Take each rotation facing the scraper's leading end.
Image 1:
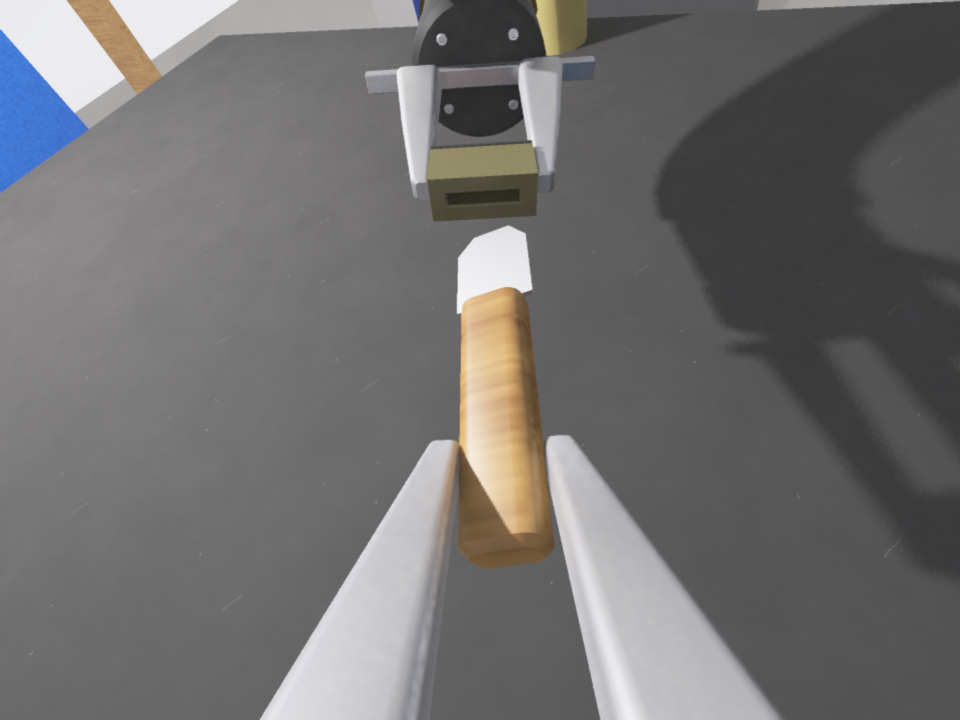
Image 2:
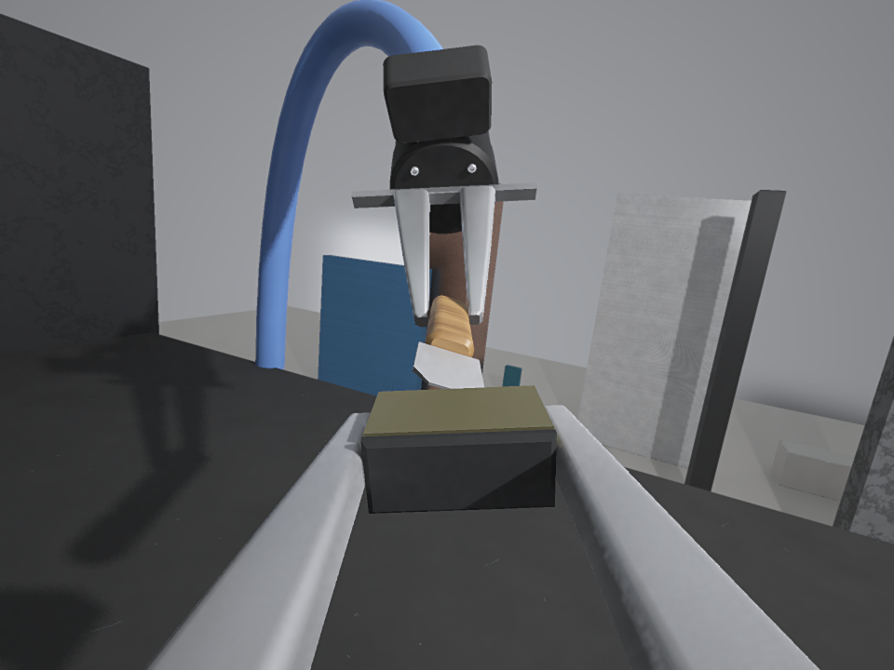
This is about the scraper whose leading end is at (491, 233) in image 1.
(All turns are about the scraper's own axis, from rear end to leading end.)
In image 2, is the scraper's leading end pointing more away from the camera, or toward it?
Toward

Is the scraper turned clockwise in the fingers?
Yes

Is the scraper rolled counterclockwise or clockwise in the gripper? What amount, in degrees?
Clockwise, 20°
